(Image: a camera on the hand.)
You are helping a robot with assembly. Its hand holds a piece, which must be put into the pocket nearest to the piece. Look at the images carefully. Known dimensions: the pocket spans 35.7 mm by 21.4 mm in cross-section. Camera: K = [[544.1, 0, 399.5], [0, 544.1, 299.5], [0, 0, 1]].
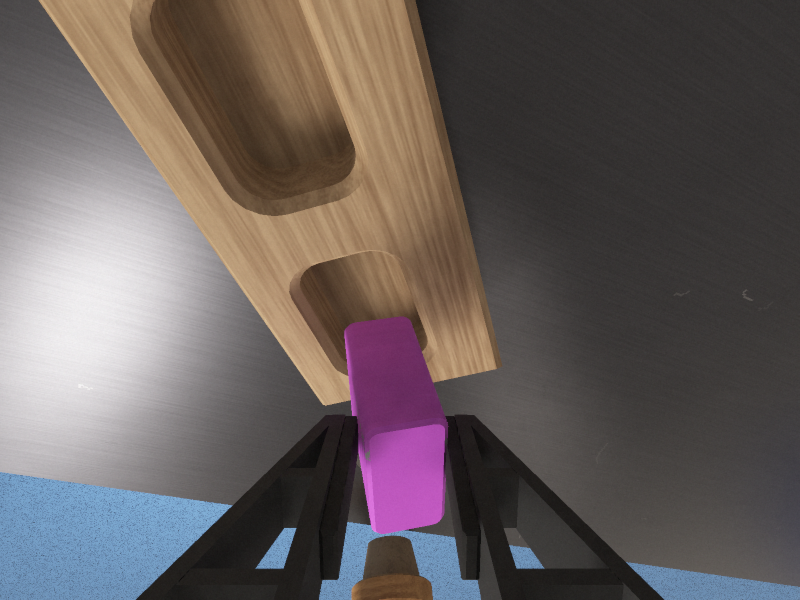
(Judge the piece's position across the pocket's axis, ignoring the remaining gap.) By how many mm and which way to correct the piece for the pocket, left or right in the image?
2.1 mm left

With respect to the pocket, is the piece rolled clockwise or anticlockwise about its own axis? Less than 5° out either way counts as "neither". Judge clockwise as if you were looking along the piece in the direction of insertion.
Clockwise

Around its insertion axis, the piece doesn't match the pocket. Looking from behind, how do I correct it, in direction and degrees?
Counter-clockwise by 16.0°

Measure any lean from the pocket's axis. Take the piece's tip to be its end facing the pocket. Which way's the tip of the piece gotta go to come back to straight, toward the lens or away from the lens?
Toward

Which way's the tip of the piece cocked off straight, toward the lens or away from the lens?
Away

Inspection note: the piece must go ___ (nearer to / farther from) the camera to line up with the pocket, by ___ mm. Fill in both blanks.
Nearer to, 3.6 mm

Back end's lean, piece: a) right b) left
a

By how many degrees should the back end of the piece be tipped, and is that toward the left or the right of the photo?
7.7°, toward the left.

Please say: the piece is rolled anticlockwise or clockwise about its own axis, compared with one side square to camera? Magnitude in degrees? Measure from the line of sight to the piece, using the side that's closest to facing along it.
8.3° clockwise
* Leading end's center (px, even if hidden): (380, 370)
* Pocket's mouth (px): (368, 322)
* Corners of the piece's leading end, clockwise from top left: (346, 324), (407, 316), (408, 410), (355, 419)
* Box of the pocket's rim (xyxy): [289, 251, 434, 378]
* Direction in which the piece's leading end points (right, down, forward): [-0.20, -0.55, 0.81]
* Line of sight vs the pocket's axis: 48.1°
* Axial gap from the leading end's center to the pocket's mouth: 10.5 mm
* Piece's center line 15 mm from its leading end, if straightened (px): (382, 434)
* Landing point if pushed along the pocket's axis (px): (378, 332)
